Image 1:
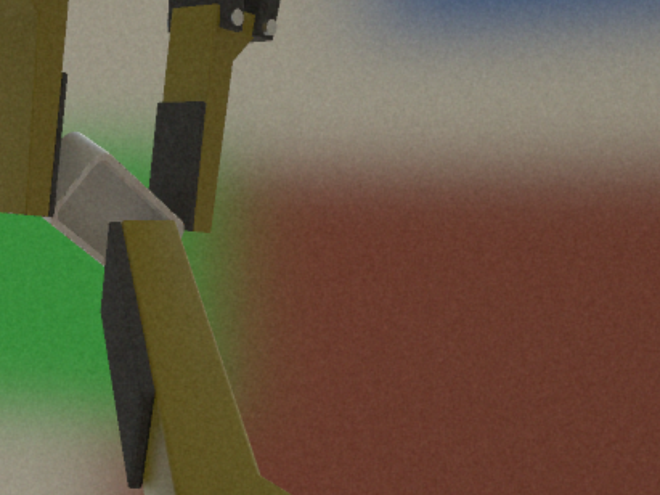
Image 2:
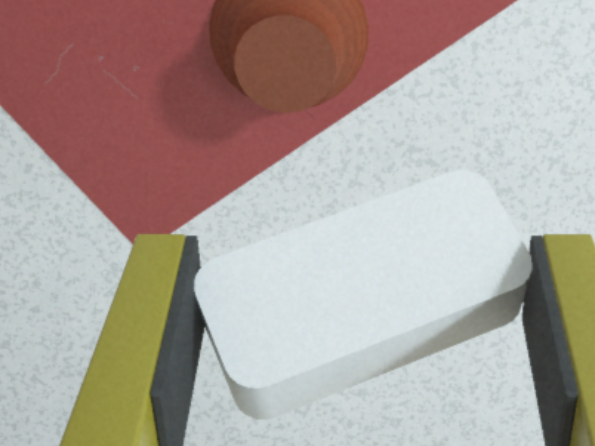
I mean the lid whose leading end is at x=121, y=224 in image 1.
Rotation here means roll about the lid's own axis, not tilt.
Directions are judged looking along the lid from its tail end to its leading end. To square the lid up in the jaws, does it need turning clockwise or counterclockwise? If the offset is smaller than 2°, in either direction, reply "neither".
clockwise
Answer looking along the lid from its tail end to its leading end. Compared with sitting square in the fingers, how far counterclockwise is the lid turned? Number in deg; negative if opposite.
23
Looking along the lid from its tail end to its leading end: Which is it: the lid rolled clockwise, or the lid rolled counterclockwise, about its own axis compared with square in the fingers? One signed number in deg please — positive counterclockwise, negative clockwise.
23
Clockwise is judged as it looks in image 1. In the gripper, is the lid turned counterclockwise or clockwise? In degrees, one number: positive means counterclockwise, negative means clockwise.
-23
